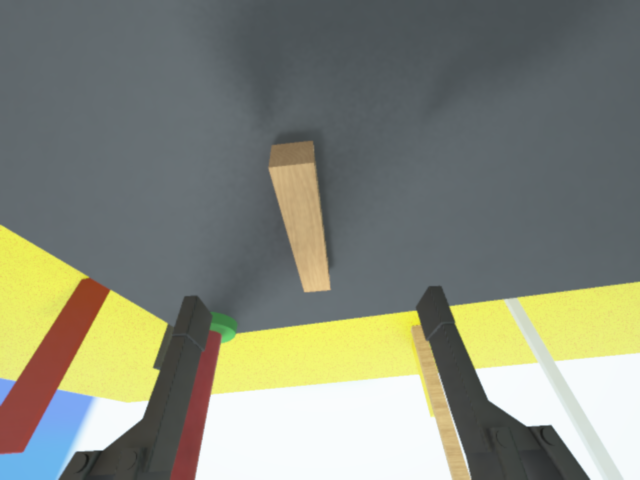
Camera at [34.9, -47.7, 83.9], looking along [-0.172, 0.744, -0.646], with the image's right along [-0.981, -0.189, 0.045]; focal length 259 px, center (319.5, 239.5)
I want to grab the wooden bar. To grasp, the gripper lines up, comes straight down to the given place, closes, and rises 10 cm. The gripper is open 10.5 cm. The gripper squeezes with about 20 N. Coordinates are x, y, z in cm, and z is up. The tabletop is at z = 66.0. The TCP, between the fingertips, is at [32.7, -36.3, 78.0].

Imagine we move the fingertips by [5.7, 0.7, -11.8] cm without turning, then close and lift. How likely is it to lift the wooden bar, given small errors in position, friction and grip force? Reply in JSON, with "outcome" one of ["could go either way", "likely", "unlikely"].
{"outcome": "unlikely"}

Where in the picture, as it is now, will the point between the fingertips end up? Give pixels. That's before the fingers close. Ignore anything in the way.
[234, 160]

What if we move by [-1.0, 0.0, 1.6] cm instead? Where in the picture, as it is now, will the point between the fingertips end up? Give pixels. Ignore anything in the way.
[336, 334]

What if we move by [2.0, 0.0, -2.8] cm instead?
[277, 252]

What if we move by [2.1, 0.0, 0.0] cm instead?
[271, 299]

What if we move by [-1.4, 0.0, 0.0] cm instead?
[343, 302]

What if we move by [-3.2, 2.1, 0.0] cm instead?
[363, 321]

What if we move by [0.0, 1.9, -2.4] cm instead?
[308, 280]

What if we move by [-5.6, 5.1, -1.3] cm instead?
[379, 322]

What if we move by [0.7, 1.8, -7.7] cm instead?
[298, 215]
